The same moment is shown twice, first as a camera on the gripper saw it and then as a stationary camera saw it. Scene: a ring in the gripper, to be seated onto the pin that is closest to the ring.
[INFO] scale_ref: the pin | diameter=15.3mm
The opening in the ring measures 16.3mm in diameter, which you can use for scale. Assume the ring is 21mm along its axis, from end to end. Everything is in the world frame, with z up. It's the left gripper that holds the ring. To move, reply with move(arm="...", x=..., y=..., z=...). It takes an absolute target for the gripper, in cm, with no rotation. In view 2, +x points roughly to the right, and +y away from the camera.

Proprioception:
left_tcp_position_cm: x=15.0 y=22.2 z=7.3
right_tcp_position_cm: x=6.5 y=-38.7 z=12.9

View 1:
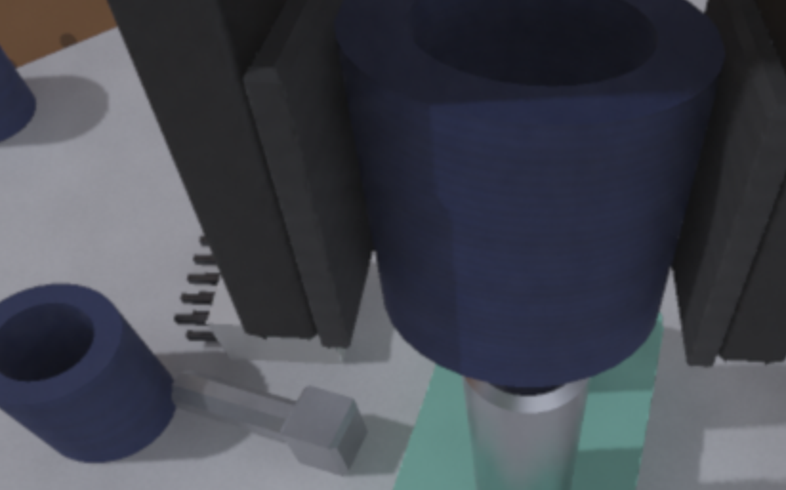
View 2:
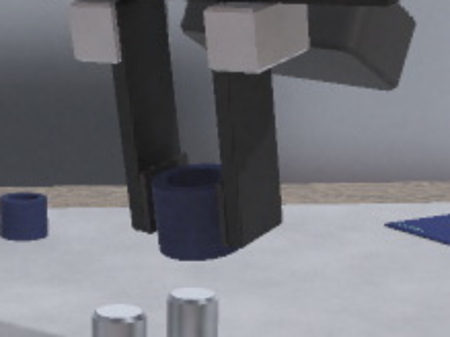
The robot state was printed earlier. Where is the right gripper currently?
x=6.5 y=-38.7 z=12.9

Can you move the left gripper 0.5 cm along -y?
move(arm="left", x=15.0, y=21.7, z=7.3)
